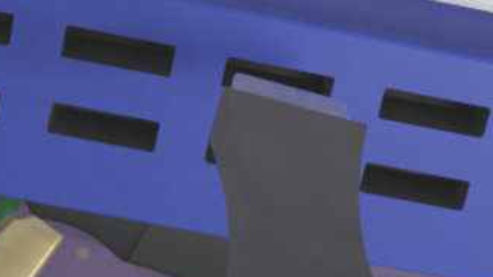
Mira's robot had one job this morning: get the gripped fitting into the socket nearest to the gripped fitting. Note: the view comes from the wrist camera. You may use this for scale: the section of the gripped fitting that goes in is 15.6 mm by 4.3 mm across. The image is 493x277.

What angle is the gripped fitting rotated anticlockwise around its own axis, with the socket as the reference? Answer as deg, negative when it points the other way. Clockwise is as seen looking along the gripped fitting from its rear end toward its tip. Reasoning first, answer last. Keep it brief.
Across its tip, its midline runs from (233, 86) to (337, 114)
Matched to the socket, that would run from (232, 89) to (338, 110)
So it's rolled about 4° clockwise
Answer: -4

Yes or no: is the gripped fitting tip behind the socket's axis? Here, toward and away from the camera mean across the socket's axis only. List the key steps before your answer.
Tip at (285, 100), socket at (277, 82)
Gap along the axis ≈ 14.1 mm
Pushed straight in, it lands at (281, 66)
Its miss has a component of 15.5 px toward the viewer
Scale that way ≈ 6.44 px/mm
Offset = 15.5 / 6.44 = 2.4 mm
Answer: no

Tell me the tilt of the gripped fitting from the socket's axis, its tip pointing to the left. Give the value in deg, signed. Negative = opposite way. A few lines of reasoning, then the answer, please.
Tip at (285, 100)
30 mm back along its center line: (292, 192)
If it were straight, that would be at (296, 190)
The difference has a component of 5.0 px to the left
At about 8.61 px/mm, that's 5.0 / 8.61 = 0.6 mm
Its rear end leans asin(0.6 / 30) = 1° that way, so its tip points to the right
Answer: -1

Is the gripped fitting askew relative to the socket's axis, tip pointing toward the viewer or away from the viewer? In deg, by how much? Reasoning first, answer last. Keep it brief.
Tip at (285, 100)
30 mm back along its center line: (292, 192)
If it were straight, that would be at (296, 190)
The difference has a component of 1.2 px away from the viewer
At about 7.91 px/mm, that's 1.2 / 7.91 = 0.2 mm
Its rear end leans asin(0.2 / 30) = 0° that way
Answer: 0°
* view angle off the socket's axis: 20°
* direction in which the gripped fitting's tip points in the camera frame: [0.00, -0.30, 0.95]
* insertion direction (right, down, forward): [-0.02, -0.29, 0.96]
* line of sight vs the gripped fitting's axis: 21°
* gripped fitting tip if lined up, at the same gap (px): (281, 117)
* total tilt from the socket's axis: 1°
